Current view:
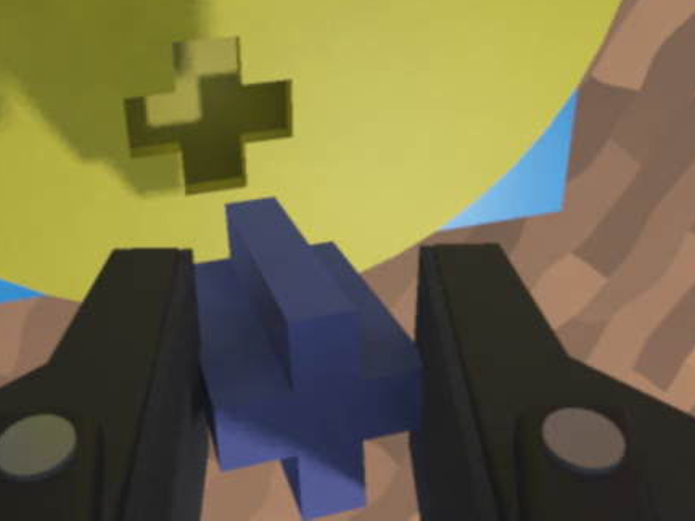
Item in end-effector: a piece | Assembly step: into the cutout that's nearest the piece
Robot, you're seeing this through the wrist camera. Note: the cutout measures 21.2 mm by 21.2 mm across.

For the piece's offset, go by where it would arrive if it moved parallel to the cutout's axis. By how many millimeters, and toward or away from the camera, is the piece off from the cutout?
11.8 mm away from the camera.

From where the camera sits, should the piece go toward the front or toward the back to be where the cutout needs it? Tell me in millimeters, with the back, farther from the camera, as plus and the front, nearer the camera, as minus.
-11.8 mm

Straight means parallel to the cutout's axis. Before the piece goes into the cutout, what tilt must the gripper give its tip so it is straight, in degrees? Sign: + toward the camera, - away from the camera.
+10°
